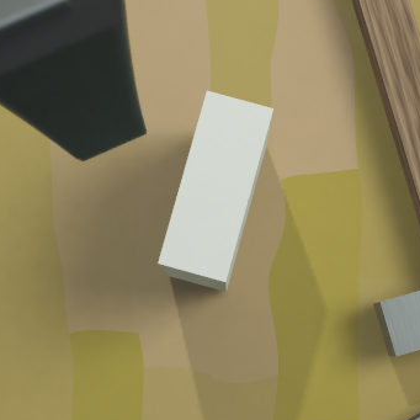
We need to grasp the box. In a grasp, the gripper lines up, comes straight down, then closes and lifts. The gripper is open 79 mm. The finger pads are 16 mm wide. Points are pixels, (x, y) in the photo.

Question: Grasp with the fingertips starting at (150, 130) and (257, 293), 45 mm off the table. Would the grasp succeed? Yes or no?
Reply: Yes
